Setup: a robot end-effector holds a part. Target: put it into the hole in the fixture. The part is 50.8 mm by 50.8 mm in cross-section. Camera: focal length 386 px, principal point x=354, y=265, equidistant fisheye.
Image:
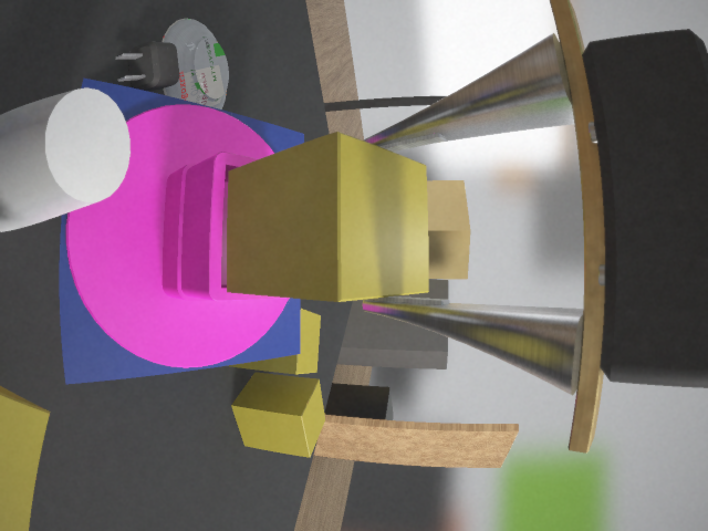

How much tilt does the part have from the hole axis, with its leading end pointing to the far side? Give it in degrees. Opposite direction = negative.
-1
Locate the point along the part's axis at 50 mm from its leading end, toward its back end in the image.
x=357, y=224
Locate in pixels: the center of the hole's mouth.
x=272, y=229
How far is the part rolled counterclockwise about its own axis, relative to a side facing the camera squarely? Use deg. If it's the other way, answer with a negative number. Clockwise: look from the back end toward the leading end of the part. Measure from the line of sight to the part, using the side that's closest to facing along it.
-8
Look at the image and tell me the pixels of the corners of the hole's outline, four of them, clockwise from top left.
x=225, y=164, x=316, y=182, x=314, y=286, x=221, y=288
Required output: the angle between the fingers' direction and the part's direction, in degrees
1°
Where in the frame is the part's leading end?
x=274, y=234
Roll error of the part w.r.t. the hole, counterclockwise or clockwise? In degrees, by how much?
Counterclockwise, 1°
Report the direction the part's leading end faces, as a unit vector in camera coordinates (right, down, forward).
[-0.75, 0.01, 0.66]
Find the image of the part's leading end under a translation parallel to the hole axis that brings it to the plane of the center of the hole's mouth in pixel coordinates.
x=273, y=234
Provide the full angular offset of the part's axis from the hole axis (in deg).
1°
